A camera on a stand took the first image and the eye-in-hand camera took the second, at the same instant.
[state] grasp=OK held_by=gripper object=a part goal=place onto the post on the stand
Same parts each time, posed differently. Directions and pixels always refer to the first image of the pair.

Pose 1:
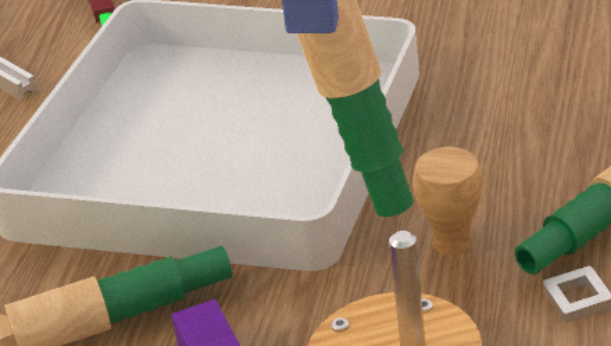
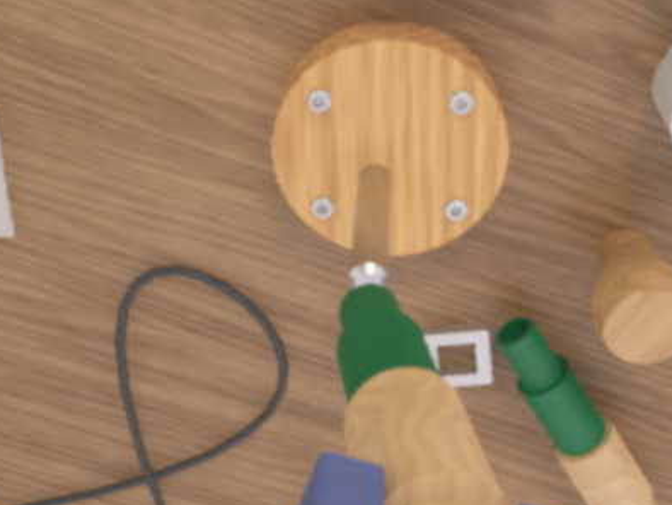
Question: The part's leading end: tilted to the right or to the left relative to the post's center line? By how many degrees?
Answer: 12° right
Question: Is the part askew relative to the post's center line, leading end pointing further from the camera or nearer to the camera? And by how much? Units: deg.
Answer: 7° nearer
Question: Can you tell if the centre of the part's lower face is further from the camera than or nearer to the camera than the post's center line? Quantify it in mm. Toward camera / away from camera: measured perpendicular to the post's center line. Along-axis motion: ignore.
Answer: 0.3 mm further
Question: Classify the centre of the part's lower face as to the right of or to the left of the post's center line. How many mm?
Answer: 1.6 mm left
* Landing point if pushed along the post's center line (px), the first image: (397, 236)
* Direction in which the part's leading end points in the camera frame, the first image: [0.24, 0.85, 0.47]

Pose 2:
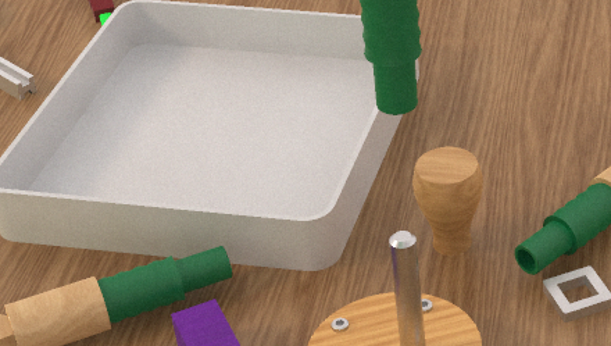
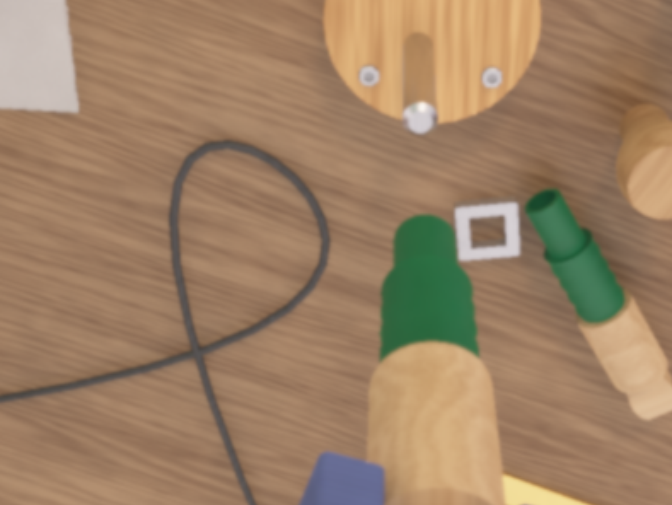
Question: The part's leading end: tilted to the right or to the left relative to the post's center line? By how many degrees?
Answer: 1° left
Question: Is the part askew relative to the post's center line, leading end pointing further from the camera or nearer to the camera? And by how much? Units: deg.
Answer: 0°
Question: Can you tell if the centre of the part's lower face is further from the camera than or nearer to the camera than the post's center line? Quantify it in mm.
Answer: 0.7 mm further
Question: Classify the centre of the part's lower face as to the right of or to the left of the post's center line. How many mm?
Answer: 2.6 mm right
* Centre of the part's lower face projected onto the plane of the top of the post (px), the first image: (409, 234)
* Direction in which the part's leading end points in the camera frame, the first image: [0.01, 0.83, 0.56]

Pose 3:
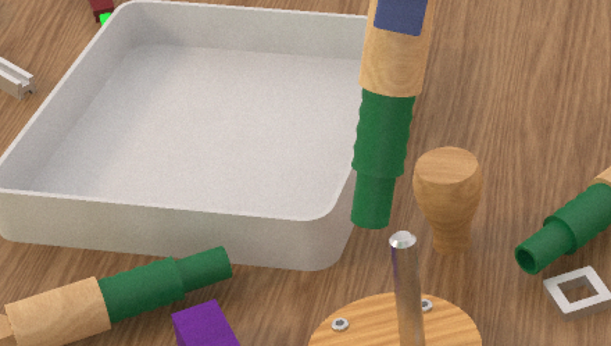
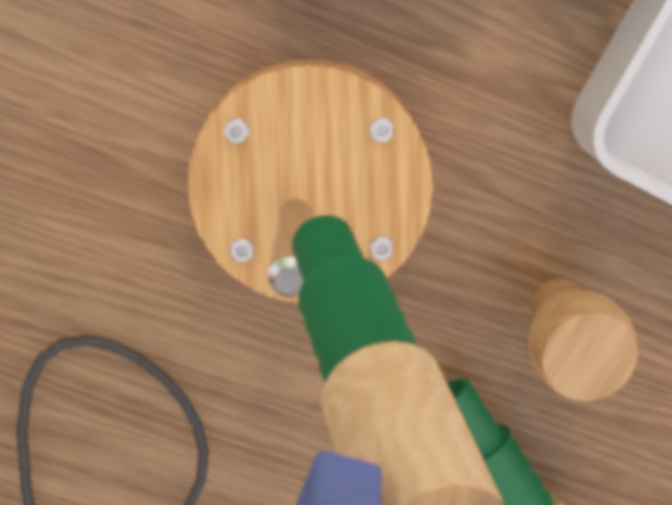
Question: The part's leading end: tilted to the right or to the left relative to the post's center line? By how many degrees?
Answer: 14° left
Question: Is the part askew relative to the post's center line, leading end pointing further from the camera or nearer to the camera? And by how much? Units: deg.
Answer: 15° nearer
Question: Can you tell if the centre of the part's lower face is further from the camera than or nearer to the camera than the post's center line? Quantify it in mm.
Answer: 6.0 mm further
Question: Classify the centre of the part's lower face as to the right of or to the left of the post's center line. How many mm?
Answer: 10.8 mm left
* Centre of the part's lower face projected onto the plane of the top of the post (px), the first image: (370, 229)
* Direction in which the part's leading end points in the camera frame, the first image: [-0.18, 0.94, 0.30]
